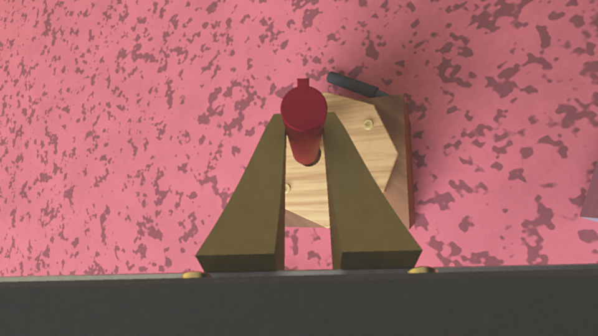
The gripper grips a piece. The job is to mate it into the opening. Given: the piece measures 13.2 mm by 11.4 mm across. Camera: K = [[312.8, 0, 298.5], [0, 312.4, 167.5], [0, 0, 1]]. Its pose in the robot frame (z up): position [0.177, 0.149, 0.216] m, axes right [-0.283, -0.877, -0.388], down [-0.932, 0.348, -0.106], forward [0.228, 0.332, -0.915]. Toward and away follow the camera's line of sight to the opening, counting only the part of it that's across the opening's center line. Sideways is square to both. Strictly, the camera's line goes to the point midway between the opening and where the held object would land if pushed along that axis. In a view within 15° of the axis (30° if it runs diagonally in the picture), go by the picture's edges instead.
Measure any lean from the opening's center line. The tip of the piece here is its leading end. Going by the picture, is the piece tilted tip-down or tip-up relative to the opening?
tip-down
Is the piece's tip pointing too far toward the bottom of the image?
Yes
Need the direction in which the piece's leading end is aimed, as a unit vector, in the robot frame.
[0.12, 0.35, -0.93]
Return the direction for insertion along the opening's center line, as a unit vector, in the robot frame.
[0.00, 0.00, -1.00]
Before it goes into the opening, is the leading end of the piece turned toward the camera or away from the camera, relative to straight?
away
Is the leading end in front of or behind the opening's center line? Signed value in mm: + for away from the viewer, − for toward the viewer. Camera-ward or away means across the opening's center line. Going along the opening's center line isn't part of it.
0.0
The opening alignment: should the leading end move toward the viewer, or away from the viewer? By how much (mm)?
0.0 mm
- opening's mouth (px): x=309, y=153
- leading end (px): x=305, y=152
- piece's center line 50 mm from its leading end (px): x=304, y=124
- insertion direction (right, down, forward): [0.39, 0.11, 0.92]
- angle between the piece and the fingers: 52°
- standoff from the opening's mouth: 5.2 mm
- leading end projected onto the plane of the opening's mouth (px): x=309, y=153
